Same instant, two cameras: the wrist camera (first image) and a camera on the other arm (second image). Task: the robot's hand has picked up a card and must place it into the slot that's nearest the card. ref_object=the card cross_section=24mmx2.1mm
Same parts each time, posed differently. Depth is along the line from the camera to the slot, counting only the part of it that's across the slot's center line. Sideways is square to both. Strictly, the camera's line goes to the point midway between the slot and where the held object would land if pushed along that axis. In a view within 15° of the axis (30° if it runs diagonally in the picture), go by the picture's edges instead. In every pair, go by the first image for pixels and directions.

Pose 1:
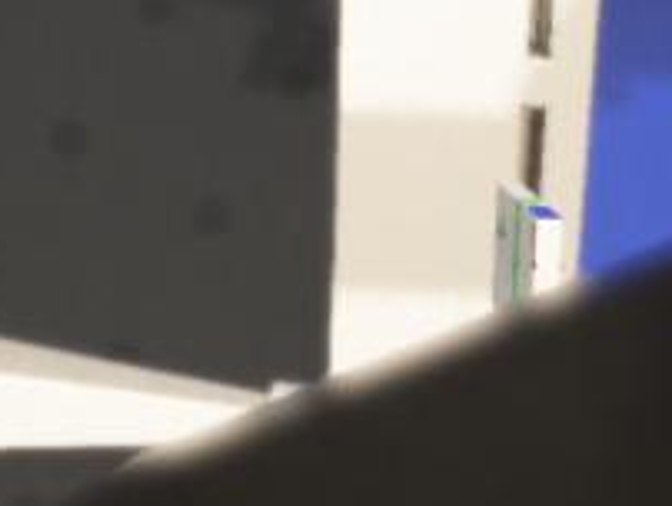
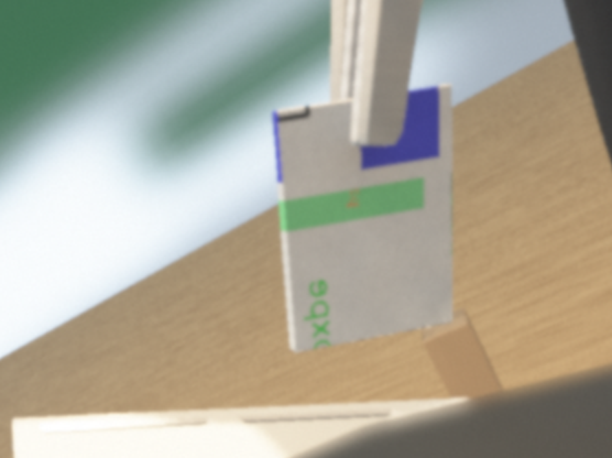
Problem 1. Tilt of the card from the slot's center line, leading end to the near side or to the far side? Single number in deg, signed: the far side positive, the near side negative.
8
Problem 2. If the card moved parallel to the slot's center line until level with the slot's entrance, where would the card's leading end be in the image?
[489, 258]

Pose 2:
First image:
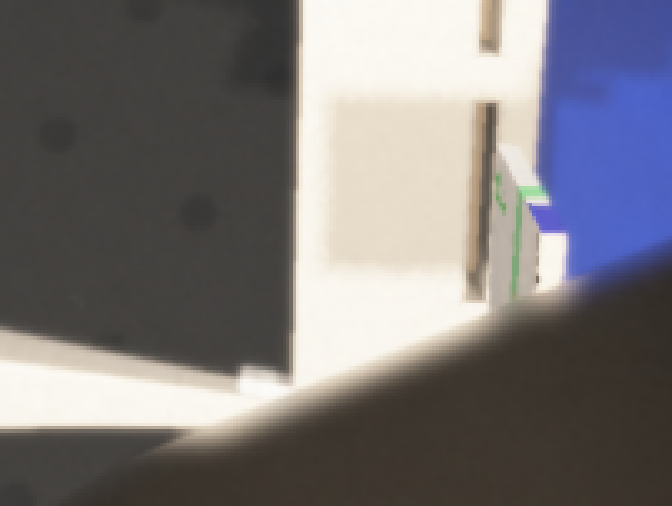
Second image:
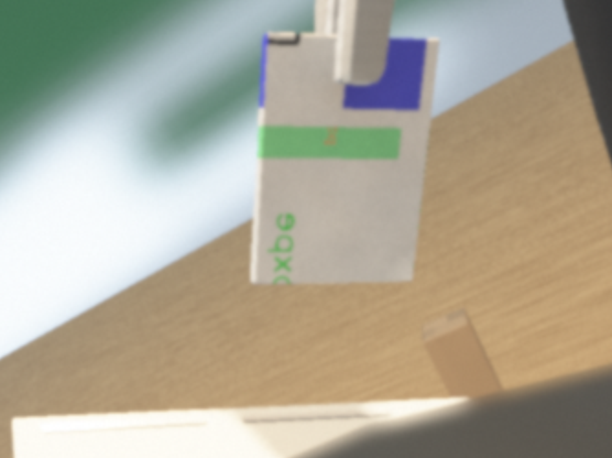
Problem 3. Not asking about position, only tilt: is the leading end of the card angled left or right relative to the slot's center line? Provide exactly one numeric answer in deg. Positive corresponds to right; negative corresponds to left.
0
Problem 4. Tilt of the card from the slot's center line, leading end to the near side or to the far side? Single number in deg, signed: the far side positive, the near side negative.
0
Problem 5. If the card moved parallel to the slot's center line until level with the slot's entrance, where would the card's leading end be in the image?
[481, 206]

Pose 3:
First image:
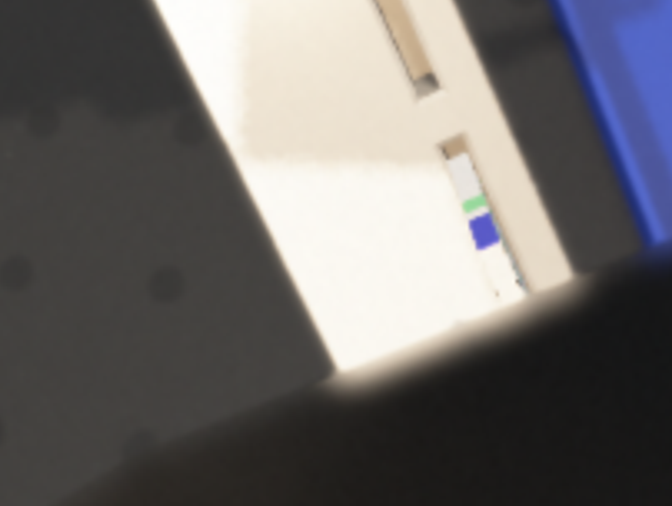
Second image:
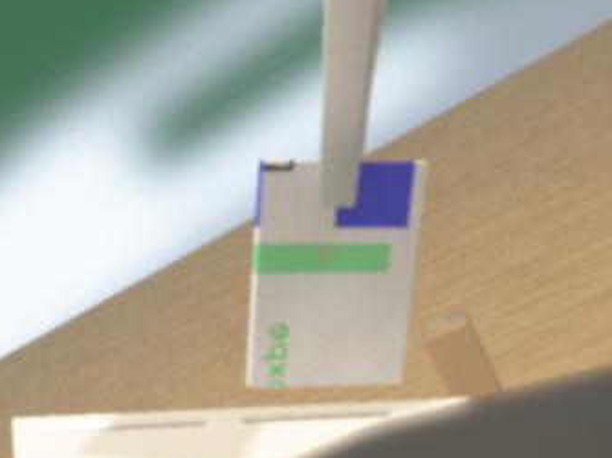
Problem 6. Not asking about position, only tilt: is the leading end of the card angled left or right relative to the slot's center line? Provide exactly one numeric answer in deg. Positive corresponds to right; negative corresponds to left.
0
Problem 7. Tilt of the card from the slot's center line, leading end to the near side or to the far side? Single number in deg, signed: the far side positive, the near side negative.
0
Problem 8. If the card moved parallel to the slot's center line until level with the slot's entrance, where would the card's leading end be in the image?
[497, 244]
